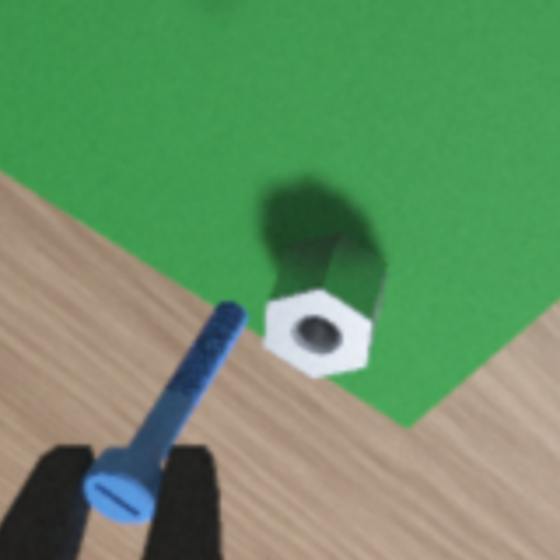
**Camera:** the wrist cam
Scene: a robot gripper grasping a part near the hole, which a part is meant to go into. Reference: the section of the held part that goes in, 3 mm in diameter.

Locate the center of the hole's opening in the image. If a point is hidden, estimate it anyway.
(317, 335)
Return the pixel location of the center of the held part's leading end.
(232, 313)
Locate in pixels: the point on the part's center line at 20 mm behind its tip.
(127, 482)
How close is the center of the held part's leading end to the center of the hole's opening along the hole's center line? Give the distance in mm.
14.1 mm
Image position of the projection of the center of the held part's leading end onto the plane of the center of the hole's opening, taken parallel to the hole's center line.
(271, 213)
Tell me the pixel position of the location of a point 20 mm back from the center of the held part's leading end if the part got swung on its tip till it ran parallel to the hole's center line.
(163, 488)
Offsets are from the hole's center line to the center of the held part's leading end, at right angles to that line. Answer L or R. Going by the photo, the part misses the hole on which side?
L
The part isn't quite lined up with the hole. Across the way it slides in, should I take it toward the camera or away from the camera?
away
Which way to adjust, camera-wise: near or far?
Far.
